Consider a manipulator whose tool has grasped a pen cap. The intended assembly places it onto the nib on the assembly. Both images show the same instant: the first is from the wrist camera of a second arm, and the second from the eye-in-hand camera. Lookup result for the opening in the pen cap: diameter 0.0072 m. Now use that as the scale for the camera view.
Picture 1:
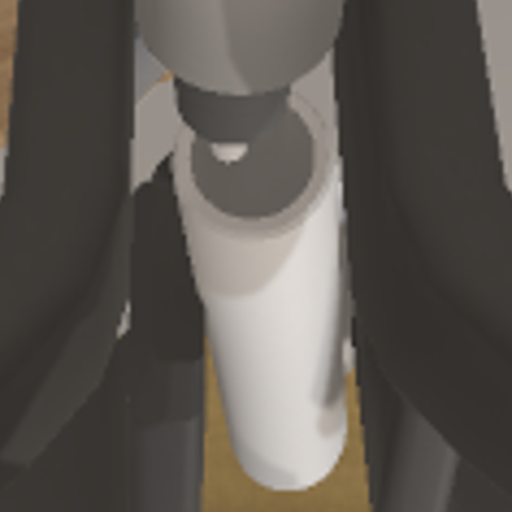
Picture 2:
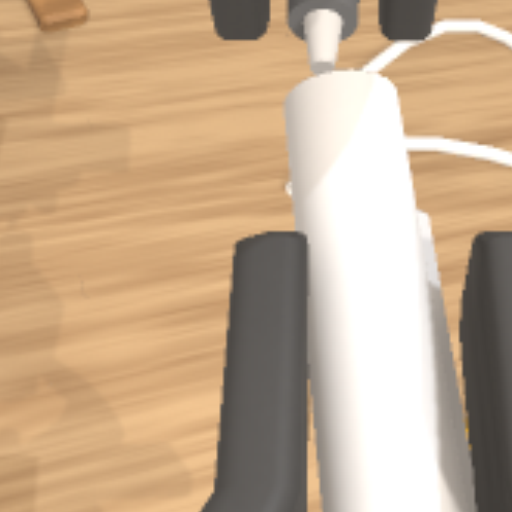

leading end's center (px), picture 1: (252, 155)
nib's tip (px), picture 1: (228, 144)
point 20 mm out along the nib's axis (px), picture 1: (217, 315)
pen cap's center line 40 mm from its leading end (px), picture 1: (284, 402)
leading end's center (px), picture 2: (340, 98)
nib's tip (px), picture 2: (322, 68)
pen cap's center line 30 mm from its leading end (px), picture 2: (391, 486)
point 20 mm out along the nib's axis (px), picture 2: (319, 293)
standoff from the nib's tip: 2 mm
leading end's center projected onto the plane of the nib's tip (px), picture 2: (340, 74)
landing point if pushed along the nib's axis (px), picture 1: (254, 130)

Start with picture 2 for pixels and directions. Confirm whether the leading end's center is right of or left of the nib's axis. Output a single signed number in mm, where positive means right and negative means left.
1

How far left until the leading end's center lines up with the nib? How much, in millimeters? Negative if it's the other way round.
1

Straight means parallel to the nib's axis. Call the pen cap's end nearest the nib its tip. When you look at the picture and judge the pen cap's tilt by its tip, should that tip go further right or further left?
The tip should go further right.

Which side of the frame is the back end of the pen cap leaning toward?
Right

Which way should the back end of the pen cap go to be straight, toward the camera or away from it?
Toward the camera, by 4°.

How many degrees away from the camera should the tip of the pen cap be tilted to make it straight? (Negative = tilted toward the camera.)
4°

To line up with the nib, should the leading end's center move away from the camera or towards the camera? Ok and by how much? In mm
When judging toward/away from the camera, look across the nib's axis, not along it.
towards, 1 mm
